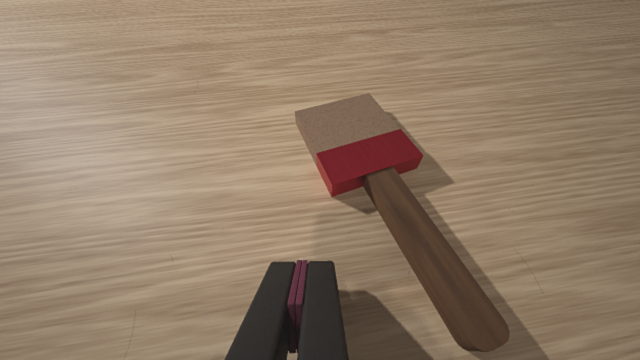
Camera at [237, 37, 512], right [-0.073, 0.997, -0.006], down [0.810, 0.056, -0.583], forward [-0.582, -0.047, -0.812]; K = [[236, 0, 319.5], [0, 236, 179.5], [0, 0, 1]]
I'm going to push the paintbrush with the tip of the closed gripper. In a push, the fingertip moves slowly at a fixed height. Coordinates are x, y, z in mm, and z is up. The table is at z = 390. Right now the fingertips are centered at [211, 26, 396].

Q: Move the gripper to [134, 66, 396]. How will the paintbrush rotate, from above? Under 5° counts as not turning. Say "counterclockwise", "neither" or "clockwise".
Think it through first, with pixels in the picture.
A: The push goes from [302, 277] to [377, 158].
In the picture, it goes mostly up.
The center of mass is at [371, 166].
The push's line passes through the center of mass.
Pushing up, through the center of mass, slides it with almost no turn.
Answer: neither

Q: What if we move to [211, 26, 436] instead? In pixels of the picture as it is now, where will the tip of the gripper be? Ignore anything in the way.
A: [294, 247]
